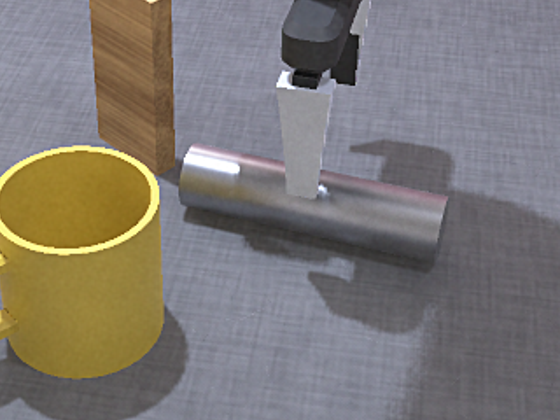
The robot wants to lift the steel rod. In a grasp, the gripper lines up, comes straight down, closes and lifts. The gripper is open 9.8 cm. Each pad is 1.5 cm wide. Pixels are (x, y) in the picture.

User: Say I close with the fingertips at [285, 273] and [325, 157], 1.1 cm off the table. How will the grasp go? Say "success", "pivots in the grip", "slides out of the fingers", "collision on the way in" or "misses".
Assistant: success
